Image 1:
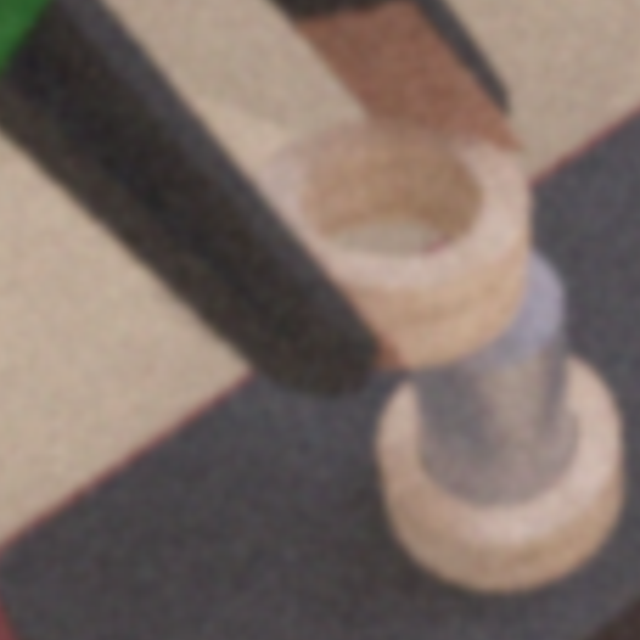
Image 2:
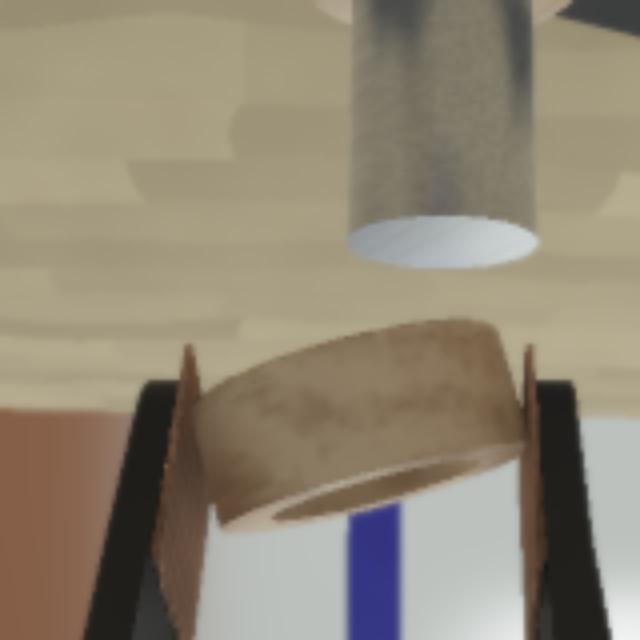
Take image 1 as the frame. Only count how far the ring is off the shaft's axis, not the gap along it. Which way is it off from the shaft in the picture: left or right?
Left
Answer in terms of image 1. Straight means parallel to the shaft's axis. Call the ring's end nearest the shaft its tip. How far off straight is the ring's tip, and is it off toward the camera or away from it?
13.5°, toward the camera
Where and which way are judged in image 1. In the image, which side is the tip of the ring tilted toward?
Left
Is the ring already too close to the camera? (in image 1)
Yes
